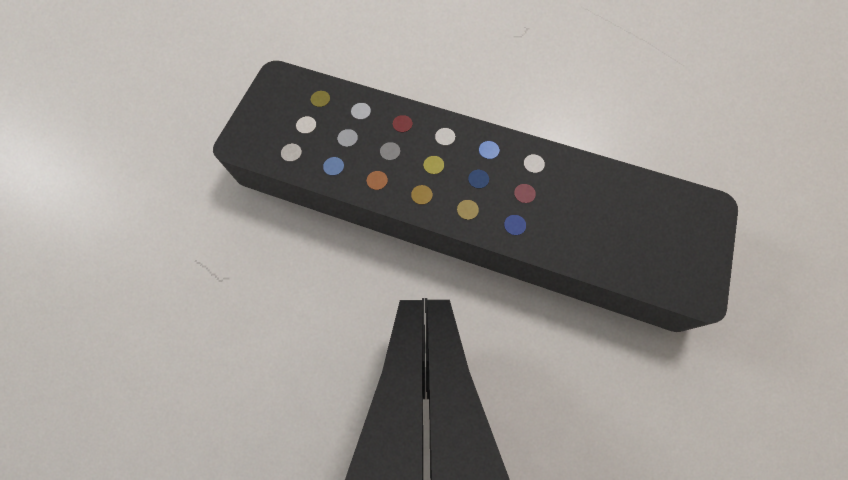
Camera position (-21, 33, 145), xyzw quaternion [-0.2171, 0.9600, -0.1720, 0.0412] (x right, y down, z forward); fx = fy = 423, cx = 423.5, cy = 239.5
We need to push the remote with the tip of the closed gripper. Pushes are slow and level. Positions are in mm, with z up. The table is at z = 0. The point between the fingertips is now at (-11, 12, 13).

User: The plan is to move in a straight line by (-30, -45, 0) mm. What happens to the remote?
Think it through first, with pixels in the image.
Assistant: The push goes from (424, 317) to (564, 234).
In the image, it goes mostly right.
The center of mass is at (465, 188). Projected to the push's height, it's at (465, 183).
The push's line passes below the center of mass.
Pushing right, below the center of mass, turns it counterclockwise.
Answer: It slides, and turns counterclockwise by about 15° (seen from above).

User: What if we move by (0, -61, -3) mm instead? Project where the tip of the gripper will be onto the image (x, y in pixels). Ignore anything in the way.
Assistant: (497, 167)

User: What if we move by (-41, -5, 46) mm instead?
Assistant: (620, 341)

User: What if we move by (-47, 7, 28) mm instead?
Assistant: (599, 412)
